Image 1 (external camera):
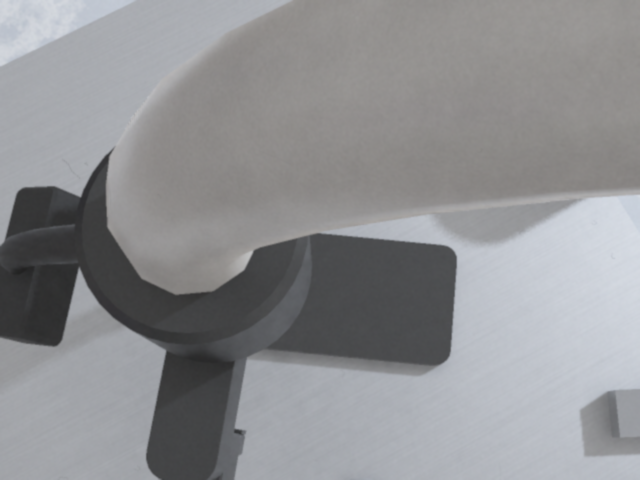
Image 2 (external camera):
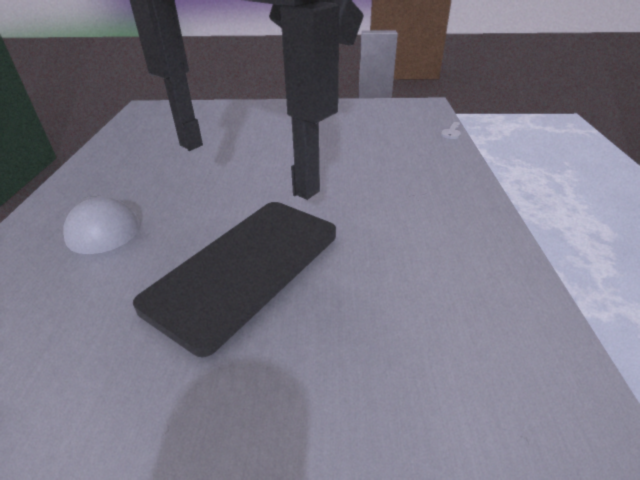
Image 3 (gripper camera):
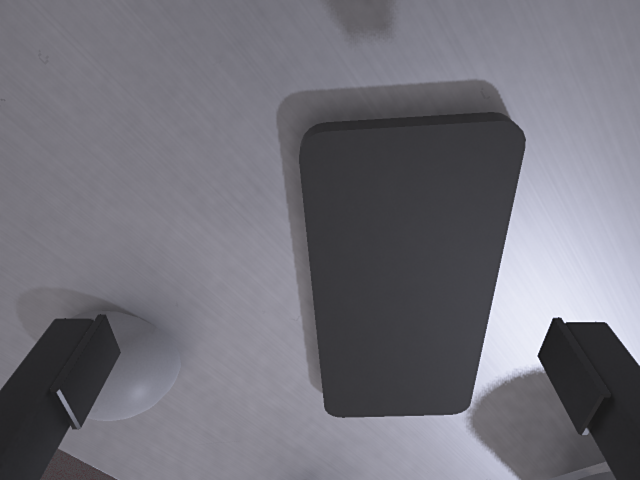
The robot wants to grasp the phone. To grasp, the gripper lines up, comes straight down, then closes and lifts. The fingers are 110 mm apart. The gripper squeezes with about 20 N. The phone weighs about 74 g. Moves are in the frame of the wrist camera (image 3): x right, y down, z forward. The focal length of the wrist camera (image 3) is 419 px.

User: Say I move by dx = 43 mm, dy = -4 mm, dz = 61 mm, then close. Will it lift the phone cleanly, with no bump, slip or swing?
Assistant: Yes.

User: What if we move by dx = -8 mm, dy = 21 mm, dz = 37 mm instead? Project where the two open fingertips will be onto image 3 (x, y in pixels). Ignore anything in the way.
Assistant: [143, 370] and [462, 373]

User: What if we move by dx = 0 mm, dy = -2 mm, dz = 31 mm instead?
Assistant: [159, 306] and [493, 308]
